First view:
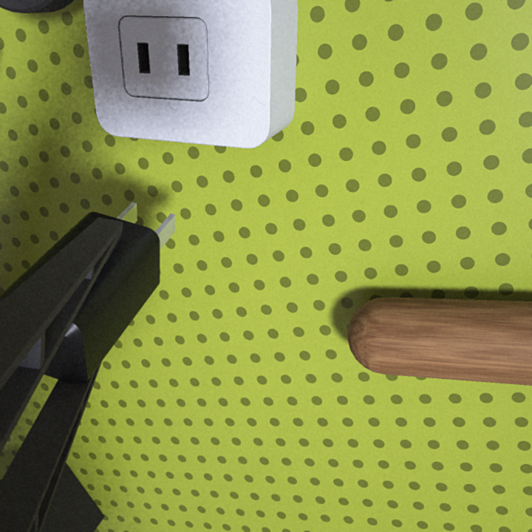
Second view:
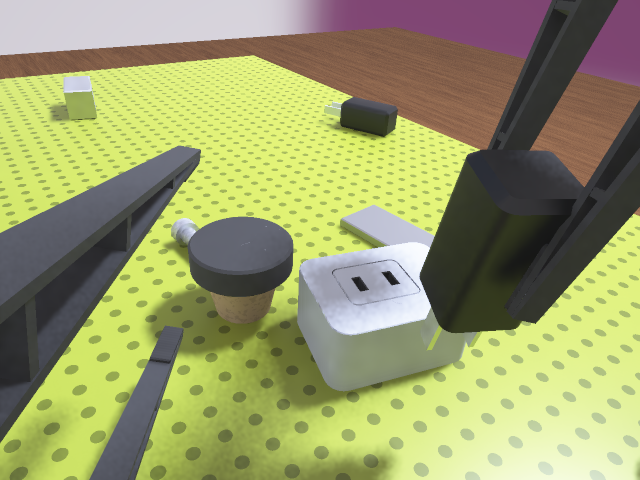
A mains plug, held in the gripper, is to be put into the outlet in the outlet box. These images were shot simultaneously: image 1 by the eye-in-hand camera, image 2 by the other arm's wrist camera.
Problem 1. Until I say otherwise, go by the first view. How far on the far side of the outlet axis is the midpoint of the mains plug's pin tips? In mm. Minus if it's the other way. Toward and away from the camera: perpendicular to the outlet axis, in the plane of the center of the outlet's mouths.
+19.0

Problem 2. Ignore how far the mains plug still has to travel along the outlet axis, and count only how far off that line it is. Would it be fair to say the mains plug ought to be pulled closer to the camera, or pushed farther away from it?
pulled

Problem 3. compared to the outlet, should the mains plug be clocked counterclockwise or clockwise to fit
counterclockwise

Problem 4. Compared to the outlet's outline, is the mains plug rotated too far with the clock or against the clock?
with

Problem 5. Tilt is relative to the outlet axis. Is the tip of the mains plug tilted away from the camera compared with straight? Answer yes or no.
no

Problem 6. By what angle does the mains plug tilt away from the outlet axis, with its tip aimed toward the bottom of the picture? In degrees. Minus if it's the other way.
-10

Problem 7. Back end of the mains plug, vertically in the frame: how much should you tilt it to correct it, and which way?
10°, up
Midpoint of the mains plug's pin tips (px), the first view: (154, 216)
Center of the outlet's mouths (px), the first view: (163, 59)
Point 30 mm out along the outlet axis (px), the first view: (104, 69)
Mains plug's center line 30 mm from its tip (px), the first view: (102, 274)
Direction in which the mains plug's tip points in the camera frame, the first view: [0.30, -0.58, 0.76]
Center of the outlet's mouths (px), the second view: (375, 280)
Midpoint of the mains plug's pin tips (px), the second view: (445, 340)
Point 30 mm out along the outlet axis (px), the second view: (385, 210)
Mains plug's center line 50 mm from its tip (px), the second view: (516, 205)
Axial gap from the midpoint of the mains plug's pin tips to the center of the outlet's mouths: 11.4 mm
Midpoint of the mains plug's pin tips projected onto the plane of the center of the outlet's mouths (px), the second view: (438, 367)
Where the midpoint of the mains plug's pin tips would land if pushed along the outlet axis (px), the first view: (171, 204)
